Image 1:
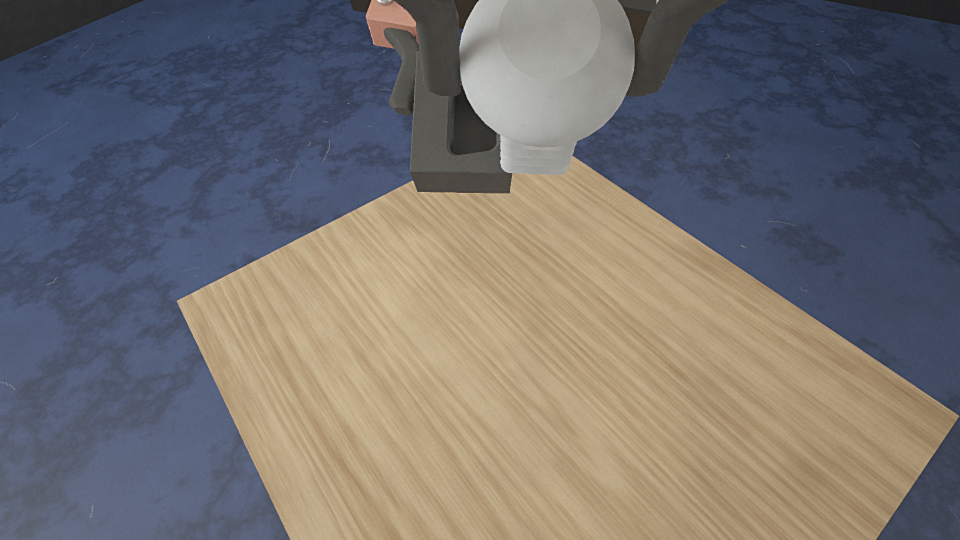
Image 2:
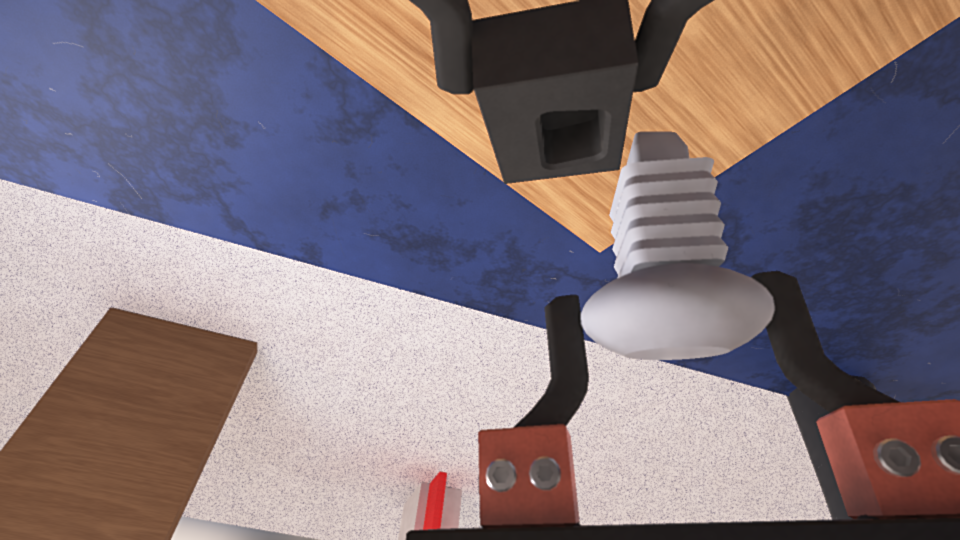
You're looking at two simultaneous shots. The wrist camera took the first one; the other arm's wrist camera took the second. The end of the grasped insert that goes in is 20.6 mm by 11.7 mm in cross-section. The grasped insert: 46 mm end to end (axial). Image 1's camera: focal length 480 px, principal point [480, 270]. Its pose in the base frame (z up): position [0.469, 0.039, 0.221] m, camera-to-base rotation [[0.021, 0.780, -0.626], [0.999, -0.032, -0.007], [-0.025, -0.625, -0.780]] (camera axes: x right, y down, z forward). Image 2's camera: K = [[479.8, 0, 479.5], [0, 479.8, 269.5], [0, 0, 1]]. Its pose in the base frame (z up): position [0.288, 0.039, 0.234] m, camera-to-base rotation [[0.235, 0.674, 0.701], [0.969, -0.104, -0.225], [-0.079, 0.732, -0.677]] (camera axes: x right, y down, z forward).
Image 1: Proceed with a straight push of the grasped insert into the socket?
No. Turn the grasped insert 2 degrees counterclockwise, as seen from its rear end. Move the grasped insert 17.7 mm left and 6.7 mm to the far side. Then slide it straight in.
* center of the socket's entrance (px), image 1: [474, 118]
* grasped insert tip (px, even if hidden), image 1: [533, 142]
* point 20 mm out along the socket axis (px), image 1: [471, 76]
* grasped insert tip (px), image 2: [650, 149]
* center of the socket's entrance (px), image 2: [573, 141]
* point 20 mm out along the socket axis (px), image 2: [582, 225]
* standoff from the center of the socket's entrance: 0.3 mm
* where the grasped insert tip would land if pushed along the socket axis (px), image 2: [650, 148]
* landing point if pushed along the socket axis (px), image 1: [533, 143]
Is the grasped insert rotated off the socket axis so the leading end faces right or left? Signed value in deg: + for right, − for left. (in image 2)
2
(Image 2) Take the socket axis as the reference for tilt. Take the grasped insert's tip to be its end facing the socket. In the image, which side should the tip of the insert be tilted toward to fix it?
Left
